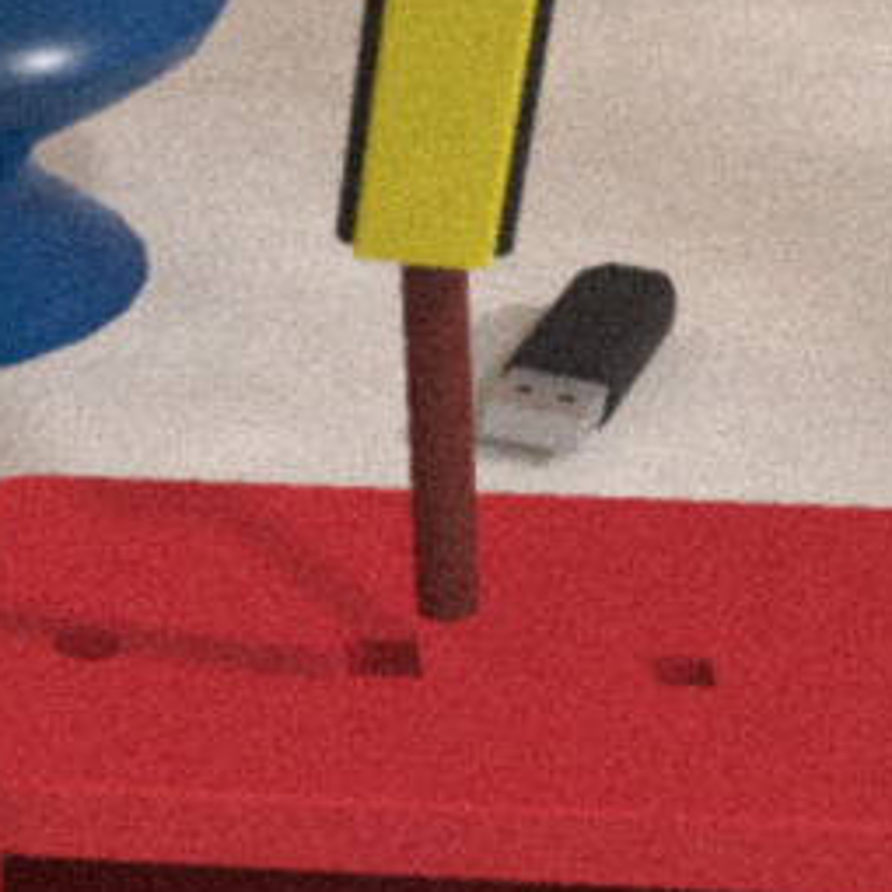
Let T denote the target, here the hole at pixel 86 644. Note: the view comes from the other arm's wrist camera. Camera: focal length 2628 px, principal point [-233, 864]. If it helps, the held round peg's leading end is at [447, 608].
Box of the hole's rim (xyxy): [52, 627, 121, 661]
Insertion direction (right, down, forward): [0.00, 0.83, 0.56]
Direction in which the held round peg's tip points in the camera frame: [0.16, 0.86, 0.49]
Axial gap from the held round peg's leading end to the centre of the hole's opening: 6.9 mm
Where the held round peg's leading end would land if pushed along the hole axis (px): [436, 681]
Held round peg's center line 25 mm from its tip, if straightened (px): [494, 319]
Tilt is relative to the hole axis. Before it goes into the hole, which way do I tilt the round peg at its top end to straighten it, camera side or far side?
Camera side
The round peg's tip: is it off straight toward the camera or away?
Toward, by 3°.
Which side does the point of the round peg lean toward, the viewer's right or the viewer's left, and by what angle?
The viewer's right, 10°
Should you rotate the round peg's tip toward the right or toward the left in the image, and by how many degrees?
Toward the left, 10°
